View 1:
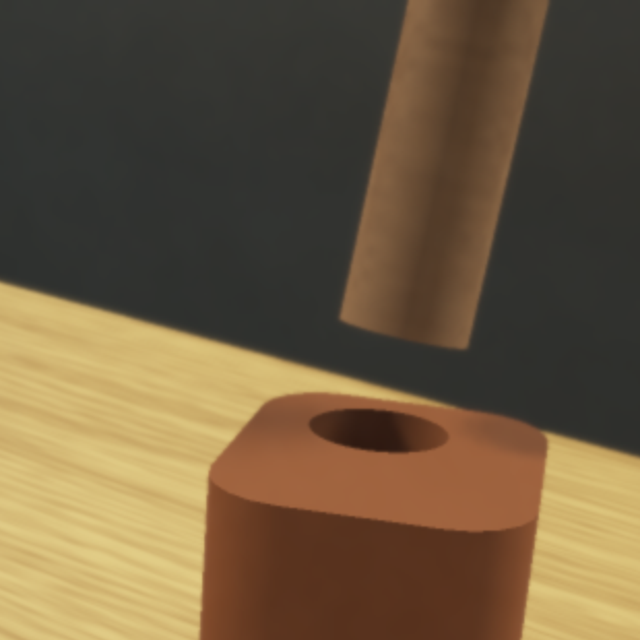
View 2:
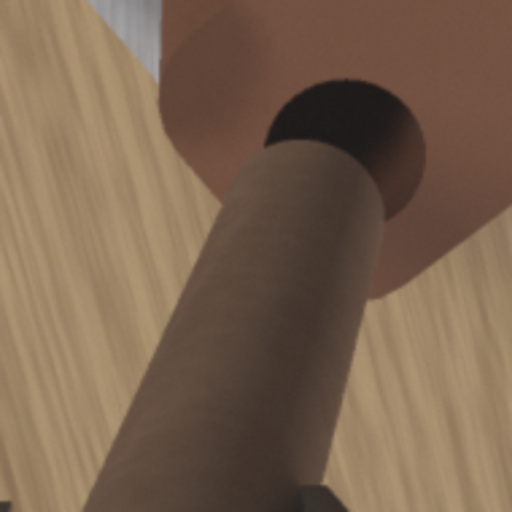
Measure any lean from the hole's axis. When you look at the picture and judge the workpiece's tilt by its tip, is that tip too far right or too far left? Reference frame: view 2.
The tip is too far right.
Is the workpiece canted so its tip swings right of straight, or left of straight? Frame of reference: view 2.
Right
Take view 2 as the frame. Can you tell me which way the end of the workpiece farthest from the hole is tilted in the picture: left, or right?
Left
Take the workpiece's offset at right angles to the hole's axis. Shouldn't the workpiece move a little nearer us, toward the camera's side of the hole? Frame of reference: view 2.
Yes
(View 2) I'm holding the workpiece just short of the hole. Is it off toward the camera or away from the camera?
It's off away from the camera.
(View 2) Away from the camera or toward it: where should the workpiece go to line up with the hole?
Toward it
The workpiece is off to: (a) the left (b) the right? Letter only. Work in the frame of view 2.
a
